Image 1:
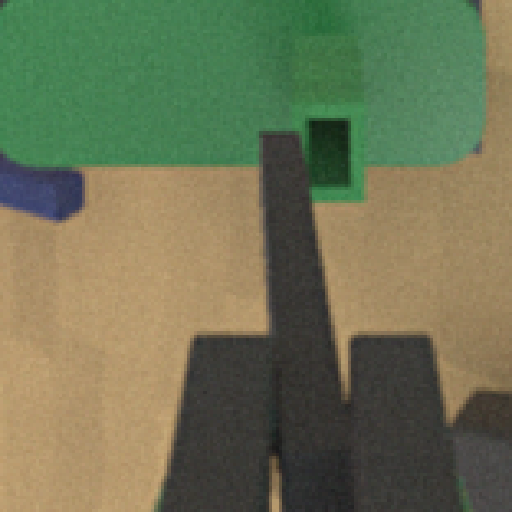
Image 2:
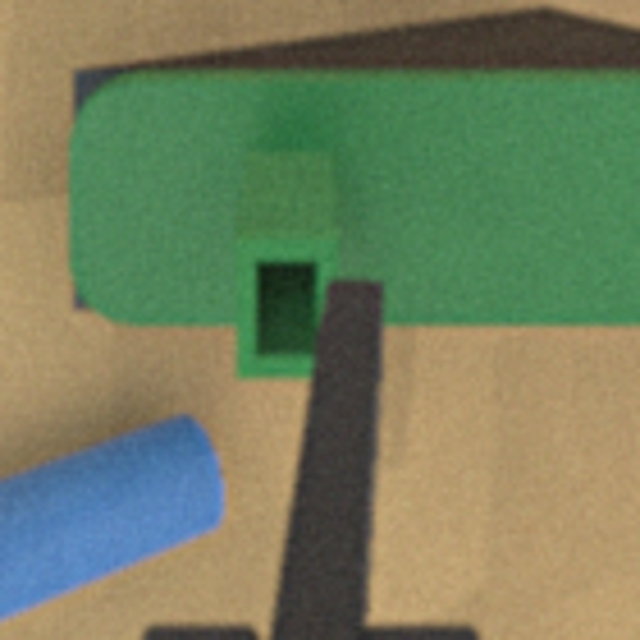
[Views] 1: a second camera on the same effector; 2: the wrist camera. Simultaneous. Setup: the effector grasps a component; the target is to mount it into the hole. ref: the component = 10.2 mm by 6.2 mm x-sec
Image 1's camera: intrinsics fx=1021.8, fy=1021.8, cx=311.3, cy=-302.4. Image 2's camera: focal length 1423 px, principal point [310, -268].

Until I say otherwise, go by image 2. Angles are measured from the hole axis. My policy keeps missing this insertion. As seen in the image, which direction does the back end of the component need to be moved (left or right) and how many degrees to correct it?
Right, 5 degrees
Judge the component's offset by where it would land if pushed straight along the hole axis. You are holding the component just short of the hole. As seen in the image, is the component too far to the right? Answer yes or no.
Yes
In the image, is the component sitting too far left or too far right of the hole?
Right
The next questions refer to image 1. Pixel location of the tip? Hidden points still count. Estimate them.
[280, 165]
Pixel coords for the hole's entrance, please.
[329, 153]
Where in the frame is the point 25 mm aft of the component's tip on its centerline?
[289, 247]
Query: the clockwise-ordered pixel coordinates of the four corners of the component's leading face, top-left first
[259, 132], [300, 130], [300, 198], [259, 199]
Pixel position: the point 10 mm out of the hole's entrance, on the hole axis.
[330, 183]
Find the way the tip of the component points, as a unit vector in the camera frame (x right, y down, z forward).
[-0.08, 0.03, 1.00]
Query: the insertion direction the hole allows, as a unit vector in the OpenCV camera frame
[0.00, 0.00, 1.00]
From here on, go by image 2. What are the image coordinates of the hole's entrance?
[286, 309]
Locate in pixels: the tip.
[355, 325]
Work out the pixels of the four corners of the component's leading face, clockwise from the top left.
[326, 278], [383, 280], [383, 372], [326, 370]
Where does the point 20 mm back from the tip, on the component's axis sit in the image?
[345, 419]
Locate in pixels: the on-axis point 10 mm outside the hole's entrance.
[284, 347]
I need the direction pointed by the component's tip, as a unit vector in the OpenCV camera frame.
[0.08, -0.03, 1.00]
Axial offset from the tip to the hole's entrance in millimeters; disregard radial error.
4.2 mm
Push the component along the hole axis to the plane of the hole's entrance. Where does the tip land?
[353, 309]
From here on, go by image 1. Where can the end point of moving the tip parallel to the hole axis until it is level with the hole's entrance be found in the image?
[280, 152]
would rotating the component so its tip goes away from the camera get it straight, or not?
no
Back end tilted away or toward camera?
toward
